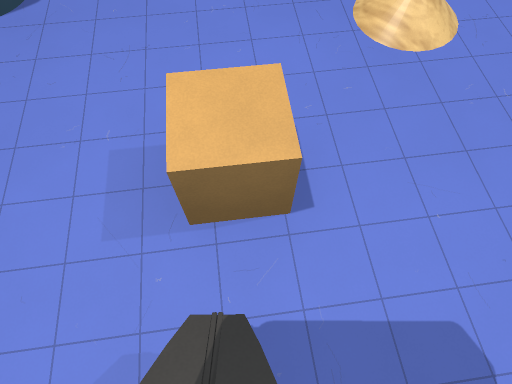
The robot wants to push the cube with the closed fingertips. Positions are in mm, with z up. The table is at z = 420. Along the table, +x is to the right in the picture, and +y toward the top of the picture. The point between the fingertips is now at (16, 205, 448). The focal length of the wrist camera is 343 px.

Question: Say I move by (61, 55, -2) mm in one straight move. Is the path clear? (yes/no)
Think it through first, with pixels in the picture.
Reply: Path of the gripper's tip: (219, 332) to (398, 168)
Height above the table: 28 mm to 26 mm
Nothing is in the way.
Answer: yes
